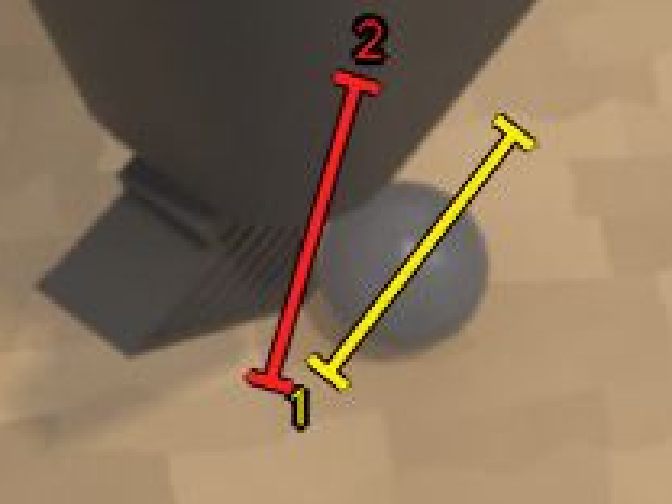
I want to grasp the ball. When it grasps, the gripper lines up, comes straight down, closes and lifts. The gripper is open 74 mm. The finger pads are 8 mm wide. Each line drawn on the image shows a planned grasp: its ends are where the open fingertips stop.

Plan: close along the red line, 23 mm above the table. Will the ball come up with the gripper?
No.
